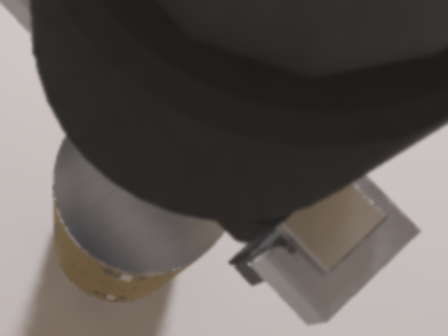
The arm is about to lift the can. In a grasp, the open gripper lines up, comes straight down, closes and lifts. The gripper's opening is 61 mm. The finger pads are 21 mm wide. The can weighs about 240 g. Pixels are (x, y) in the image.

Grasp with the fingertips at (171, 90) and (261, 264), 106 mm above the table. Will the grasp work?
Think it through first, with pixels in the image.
Way in: clear.
The fingers overlap it by 28 mm from their tips.
They meet a corner or a slope.
That's too steep for friction to hold.
Answer: No
